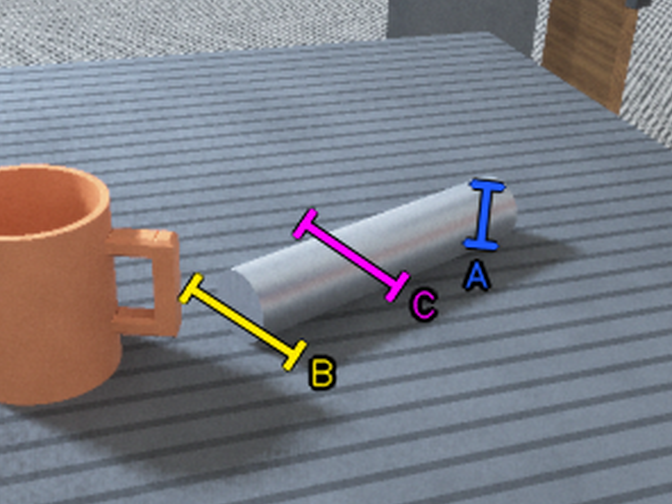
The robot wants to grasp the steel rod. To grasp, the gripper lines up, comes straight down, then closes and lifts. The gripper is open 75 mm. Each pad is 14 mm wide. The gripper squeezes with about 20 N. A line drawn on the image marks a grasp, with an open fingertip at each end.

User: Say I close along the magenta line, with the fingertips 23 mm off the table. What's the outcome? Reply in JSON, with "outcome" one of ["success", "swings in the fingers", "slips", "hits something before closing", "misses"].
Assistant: {"outcome": "slips"}
